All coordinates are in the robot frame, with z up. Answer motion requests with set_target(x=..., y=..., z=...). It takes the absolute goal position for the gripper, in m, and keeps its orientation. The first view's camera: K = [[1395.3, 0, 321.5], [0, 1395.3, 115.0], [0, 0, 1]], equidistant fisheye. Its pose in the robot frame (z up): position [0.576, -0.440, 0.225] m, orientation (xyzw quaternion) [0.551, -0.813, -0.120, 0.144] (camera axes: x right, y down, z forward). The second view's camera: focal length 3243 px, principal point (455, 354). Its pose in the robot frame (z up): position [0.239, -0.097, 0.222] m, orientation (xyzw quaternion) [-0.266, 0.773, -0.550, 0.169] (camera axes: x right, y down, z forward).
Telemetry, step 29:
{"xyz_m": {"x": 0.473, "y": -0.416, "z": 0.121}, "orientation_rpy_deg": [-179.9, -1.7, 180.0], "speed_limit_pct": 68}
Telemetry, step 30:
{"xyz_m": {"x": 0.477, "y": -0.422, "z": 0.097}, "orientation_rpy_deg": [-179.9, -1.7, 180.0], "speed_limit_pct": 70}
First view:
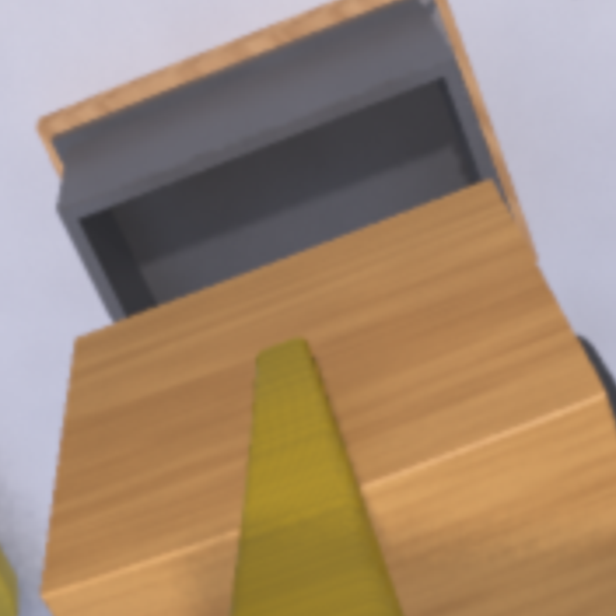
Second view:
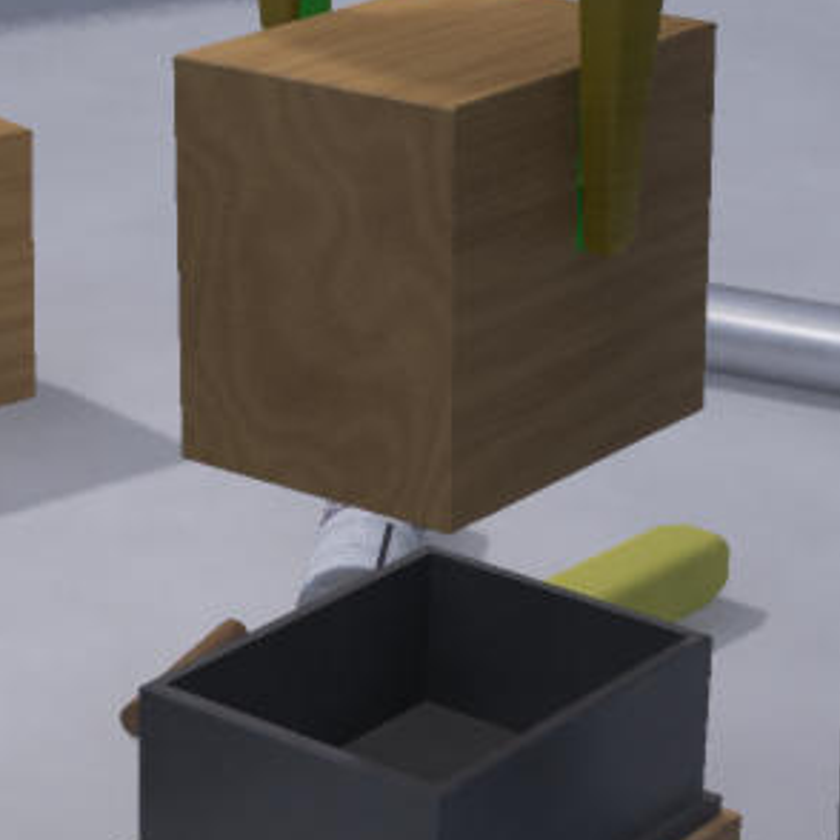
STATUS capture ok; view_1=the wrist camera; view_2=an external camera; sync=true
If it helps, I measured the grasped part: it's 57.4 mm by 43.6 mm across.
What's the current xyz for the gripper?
{"x": 0.477, "y": -0.422, "z": 0.097}

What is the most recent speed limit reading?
70%
